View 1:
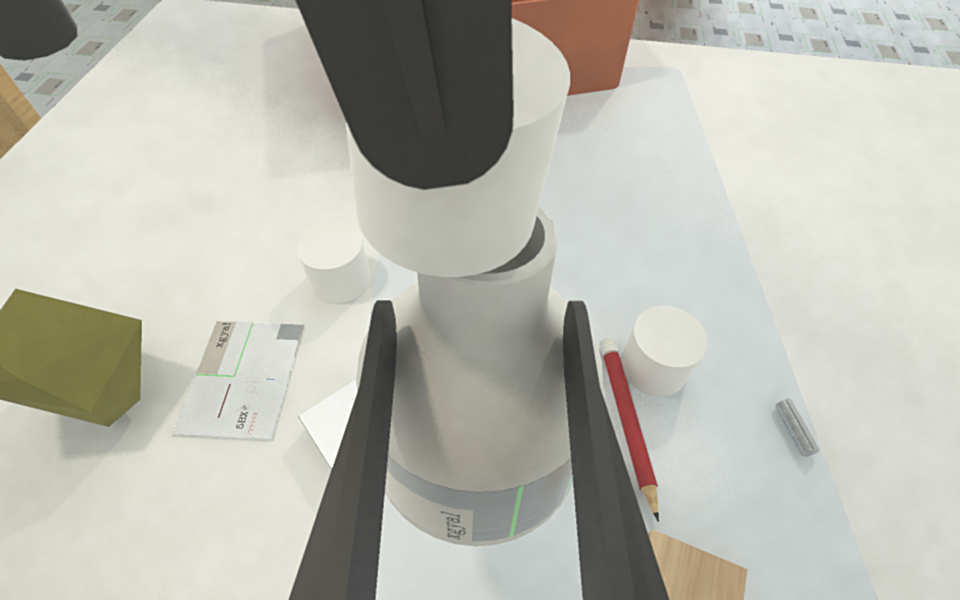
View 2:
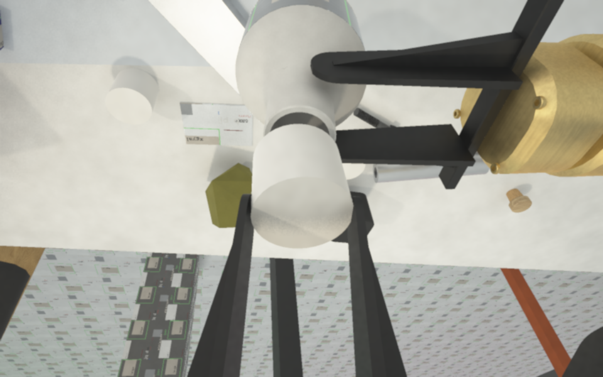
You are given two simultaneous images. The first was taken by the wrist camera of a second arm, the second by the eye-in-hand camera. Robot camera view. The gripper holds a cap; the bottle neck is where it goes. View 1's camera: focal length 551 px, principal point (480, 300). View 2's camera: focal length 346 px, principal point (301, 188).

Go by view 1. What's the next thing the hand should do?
Tilt the cap's back end 4.1° to the left and 5.3° further from the camera, pivoting on its leading end. Move the cap 7.5 mm to the right and 0.7 mm nearer to the camera. Then push it straight on.
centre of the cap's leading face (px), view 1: (446, 208)
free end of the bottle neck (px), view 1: (486, 231)
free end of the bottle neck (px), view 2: (299, 137)
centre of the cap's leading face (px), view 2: (296, 160)
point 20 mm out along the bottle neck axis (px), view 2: (298, 174)
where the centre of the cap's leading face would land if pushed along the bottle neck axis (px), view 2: (296, 152)
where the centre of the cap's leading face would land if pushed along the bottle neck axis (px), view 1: (447, 228)
